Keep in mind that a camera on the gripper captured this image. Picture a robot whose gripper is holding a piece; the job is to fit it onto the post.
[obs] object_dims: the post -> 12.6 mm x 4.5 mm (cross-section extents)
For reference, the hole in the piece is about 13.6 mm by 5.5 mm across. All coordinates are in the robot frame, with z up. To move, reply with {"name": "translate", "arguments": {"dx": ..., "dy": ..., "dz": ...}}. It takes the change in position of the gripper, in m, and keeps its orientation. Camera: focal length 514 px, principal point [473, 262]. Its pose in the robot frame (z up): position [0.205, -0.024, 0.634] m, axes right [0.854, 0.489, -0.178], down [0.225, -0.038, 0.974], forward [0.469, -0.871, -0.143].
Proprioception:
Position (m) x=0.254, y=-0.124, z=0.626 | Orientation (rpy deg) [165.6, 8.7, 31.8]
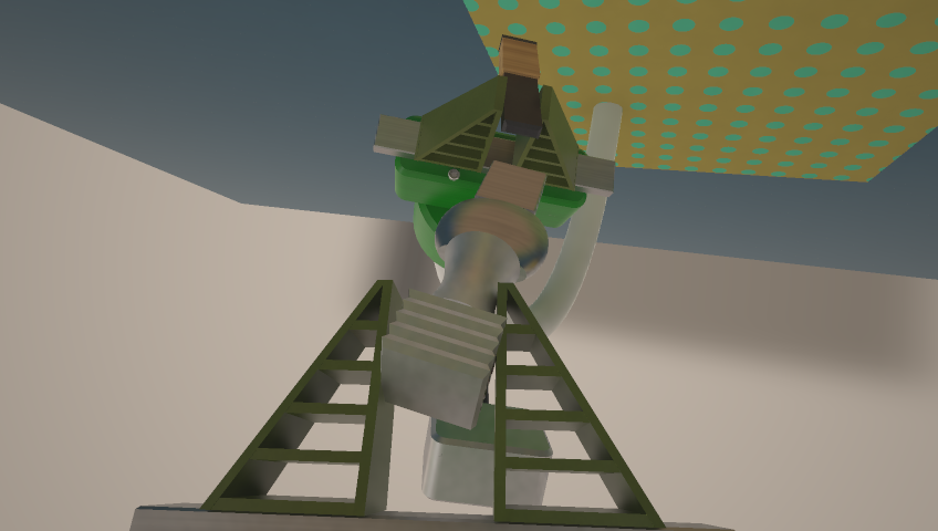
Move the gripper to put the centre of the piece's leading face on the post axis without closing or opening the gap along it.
{"name": "translate", "arguments": {"dx": -0.001, "dy": 0.004, "dz": -0.003}}
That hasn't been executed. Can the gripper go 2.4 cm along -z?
{"name": "translate", "arguments": {"dx": 0.000, "dy": 0.000, "dz": -0.024}}
